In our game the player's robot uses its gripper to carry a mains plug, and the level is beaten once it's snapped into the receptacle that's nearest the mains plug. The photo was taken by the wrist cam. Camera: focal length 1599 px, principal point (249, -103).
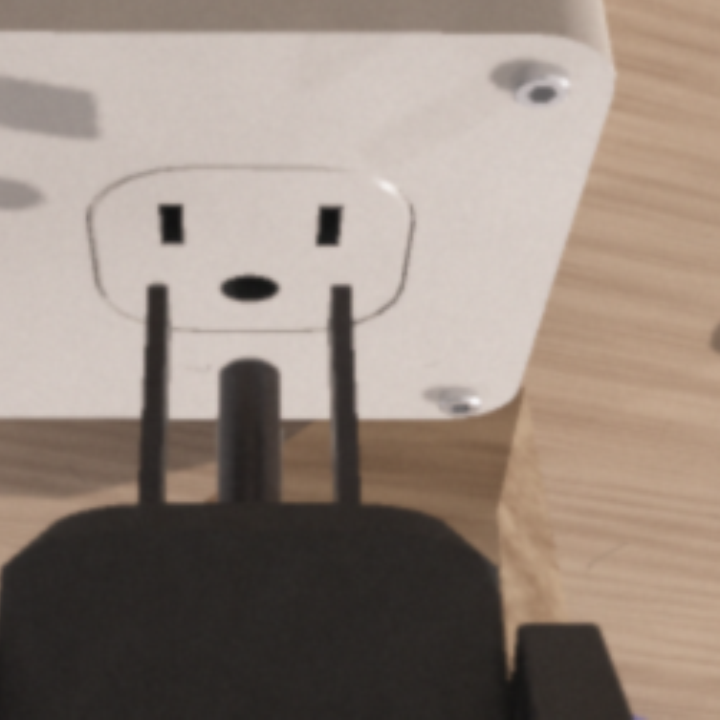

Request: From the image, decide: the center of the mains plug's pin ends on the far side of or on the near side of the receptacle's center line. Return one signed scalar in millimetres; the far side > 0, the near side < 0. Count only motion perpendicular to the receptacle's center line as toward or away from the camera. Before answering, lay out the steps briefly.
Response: Tip at (249, 333), receptacle at (250, 255)
Gap along the axis ≈ 11.8 mm
Pushed straight in, it lands at (249, 192)
Its miss has a component of 63.7 px to the near side
Scale that way ≈ 6.13 px/mm
Offset = 63.7 / 6.13 = 10.4 mm
Final answer: -10.4
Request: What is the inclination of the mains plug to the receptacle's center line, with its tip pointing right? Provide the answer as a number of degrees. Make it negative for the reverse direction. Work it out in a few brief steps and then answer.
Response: Tip at (249, 333)
20 mm back along its center line: (249, 621)
If it were straight, that would be at (249, 621)
The difference has a component of 0.0 px left
At about 15.35 px/mm, that's 0.0 / 15.35 = 0.0 mm
Its back end leans asin(0.0 / 20) = 0° that way
Final answer: 0
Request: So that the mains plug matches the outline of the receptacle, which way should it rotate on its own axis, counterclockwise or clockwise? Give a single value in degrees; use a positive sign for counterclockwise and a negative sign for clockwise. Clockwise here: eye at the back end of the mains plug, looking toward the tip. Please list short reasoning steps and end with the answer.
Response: Across its tip, its midline runs from (152, 333) to (346, 333)
Matched to the receptacle, that would run from (152, 333) to (346, 333)
So it's rolled about 0°
Final answer: 0
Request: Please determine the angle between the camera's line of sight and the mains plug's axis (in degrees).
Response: 65°
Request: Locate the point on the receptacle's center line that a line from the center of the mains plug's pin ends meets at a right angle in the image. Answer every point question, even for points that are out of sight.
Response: (250, 392)
